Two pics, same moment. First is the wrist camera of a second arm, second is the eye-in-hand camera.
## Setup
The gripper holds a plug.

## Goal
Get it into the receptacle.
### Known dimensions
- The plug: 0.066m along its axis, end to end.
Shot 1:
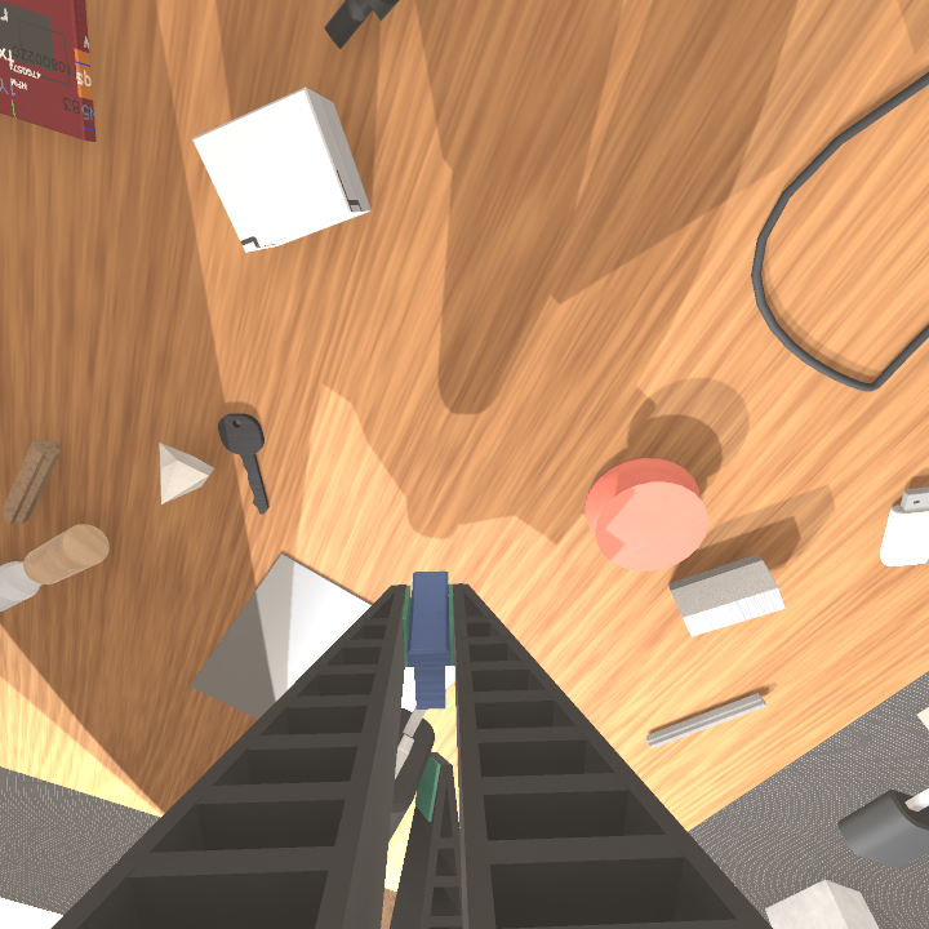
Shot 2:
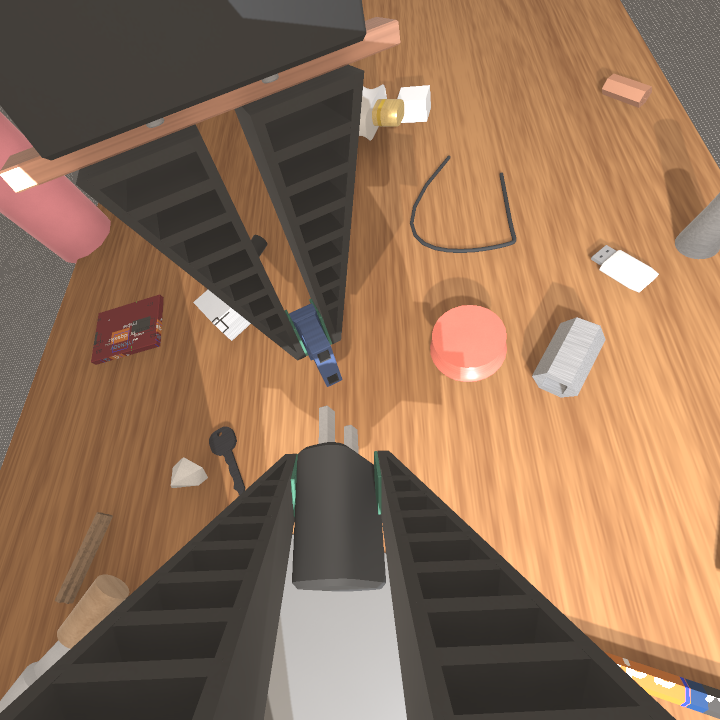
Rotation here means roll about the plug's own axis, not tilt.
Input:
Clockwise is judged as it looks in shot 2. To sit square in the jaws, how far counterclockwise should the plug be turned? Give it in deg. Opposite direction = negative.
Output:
-26

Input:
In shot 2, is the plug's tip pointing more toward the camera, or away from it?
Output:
away
